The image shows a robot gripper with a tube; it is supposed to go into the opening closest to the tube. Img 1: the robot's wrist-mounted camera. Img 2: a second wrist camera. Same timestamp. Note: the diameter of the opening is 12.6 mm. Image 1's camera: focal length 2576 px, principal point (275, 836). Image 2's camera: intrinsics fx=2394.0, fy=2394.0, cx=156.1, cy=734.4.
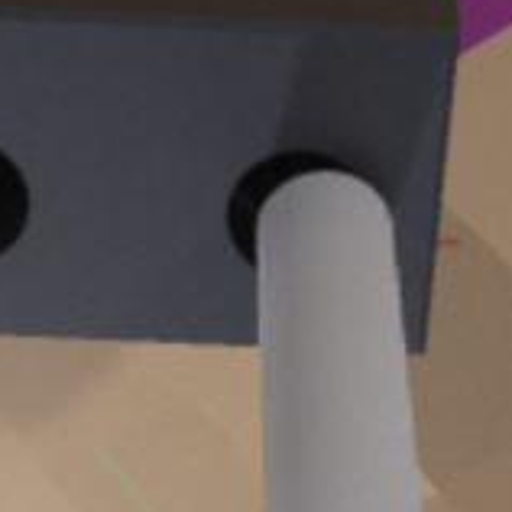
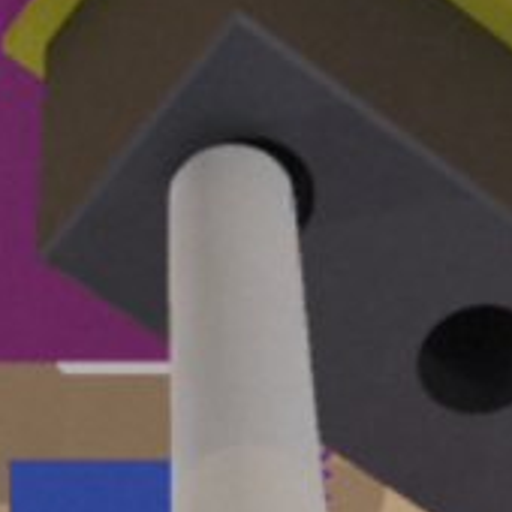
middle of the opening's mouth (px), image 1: (298, 217)
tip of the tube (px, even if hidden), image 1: (323, 227)
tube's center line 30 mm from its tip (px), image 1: (337, 426)
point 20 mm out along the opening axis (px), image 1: (301, 342)
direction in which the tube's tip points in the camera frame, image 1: [-0.02, -0.68, 0.73]
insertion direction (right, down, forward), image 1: [0.00, -0.68, 0.74]
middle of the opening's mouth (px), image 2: (248, 198)
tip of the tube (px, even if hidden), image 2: (230, 198)
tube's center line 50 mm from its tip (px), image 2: (247, 499)
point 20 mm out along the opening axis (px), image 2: (258, 306)
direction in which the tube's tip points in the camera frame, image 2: [0.00, -0.63, 0.77]
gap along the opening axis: 2.1 mm
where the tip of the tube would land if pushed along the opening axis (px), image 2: (229, 188)
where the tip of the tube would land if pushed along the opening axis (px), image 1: (323, 215)

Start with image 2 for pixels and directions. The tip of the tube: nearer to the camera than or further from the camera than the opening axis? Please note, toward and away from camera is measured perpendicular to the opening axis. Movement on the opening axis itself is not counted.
nearer

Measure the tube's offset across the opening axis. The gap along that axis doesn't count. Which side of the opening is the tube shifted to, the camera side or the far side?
The camera side, 1.3 mm.

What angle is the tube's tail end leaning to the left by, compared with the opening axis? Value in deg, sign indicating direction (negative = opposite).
1

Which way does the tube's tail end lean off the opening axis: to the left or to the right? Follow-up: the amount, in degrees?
left, 1 deg

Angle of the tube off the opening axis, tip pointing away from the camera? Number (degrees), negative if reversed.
1

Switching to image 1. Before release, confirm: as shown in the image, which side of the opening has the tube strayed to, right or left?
Right
